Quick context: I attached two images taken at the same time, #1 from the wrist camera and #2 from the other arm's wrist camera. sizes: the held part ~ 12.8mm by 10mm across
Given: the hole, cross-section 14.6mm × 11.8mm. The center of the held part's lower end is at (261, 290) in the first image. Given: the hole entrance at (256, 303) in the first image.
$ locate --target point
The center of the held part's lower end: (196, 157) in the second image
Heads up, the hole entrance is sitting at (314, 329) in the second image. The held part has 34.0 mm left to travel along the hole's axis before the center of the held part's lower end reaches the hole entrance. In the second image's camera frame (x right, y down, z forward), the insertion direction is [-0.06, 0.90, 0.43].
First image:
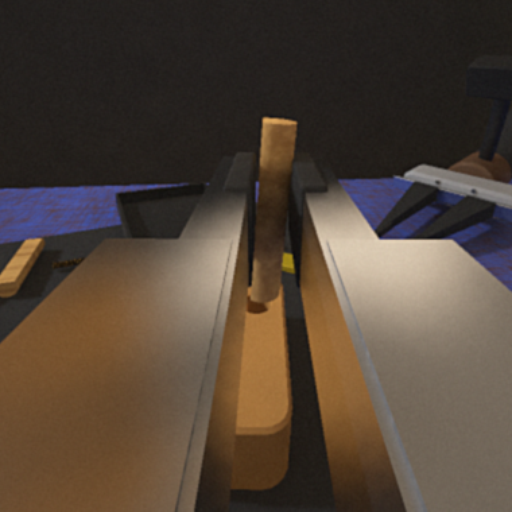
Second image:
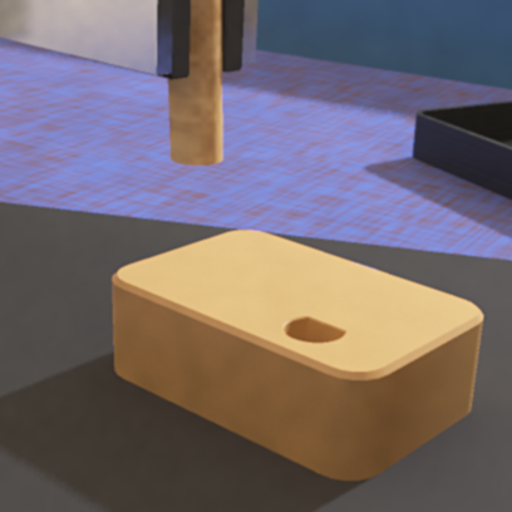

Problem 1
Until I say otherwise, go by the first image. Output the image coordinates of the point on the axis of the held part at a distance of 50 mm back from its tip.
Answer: (272, 150)
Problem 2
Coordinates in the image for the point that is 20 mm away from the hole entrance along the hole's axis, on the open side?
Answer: (257, 267)
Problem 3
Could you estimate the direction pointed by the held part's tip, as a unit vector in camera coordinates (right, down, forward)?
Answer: [-0.08, 0.95, 0.31]
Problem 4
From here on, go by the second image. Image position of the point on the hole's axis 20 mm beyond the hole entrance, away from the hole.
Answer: (318, 250)
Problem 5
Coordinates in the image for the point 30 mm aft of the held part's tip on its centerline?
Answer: (194, 31)
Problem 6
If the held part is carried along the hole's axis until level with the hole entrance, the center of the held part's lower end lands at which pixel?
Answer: (196, 287)
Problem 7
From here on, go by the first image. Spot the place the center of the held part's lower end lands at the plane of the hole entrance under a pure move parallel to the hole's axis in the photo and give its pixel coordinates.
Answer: (258, 366)
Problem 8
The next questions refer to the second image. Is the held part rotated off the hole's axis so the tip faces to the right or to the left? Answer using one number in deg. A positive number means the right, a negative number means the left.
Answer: 1
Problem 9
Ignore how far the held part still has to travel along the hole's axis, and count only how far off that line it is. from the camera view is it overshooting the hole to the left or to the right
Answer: to the left
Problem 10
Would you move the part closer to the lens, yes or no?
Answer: Yes
